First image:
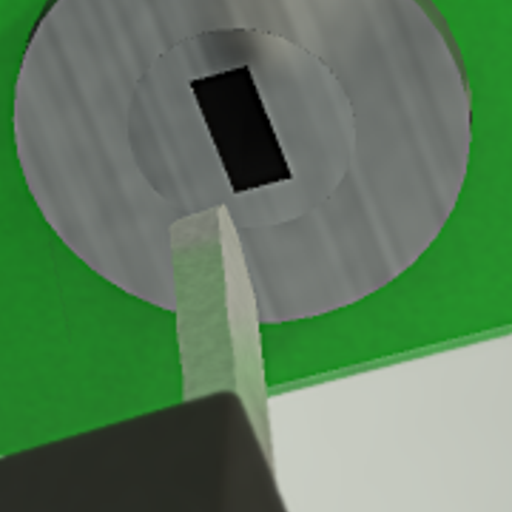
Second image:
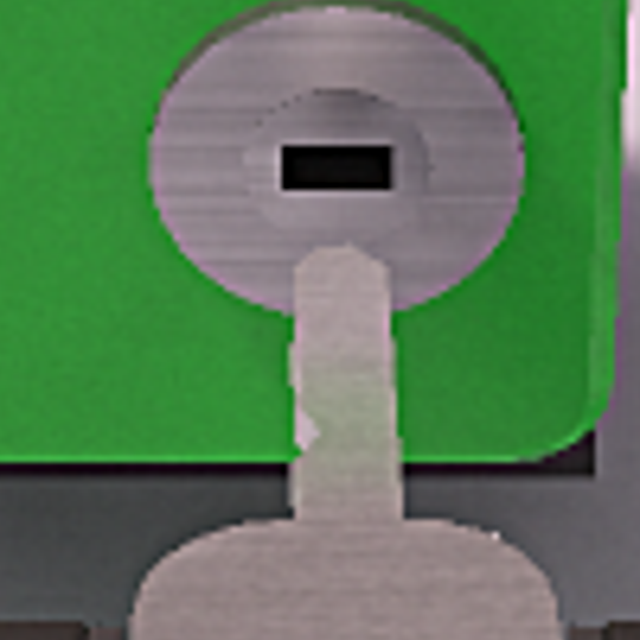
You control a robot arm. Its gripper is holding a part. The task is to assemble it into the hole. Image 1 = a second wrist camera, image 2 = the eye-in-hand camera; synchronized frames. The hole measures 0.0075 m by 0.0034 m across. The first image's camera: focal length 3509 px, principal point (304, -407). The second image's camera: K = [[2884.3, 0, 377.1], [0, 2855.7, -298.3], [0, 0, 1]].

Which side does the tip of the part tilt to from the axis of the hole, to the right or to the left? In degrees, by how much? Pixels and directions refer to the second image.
1° left
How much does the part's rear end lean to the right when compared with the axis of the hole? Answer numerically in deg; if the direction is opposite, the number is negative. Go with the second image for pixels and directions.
1
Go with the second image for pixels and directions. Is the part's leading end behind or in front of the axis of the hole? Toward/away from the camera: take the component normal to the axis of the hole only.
behind
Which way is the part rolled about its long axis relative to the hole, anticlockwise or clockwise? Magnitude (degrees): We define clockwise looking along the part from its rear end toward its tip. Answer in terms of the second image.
0°
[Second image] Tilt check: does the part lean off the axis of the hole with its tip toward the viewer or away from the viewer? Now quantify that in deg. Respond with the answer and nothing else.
8° away
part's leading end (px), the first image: (207, 227)
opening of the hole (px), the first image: (241, 129)
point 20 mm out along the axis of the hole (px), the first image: (209, 336)
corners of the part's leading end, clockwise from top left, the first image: (177, 220), (224, 203), (237, 234), (190, 250)
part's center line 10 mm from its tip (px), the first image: (217, 332)
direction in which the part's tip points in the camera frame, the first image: [-0.08, -0.36, 0.93]
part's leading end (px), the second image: (334, 263)
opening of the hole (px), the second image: (336, 167)
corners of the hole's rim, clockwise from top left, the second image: (281, 146), (392, 146), (392, 188), (281, 188)
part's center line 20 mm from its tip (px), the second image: (338, 426)
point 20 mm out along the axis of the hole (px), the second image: (332, 350)
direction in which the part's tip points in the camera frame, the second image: [-0.03, -0.29, 0.96]
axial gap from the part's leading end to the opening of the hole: 9.5 mm
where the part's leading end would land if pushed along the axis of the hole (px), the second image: (336, 180)
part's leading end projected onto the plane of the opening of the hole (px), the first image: (222, 133)
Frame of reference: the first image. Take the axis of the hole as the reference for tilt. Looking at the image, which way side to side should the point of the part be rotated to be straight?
Right
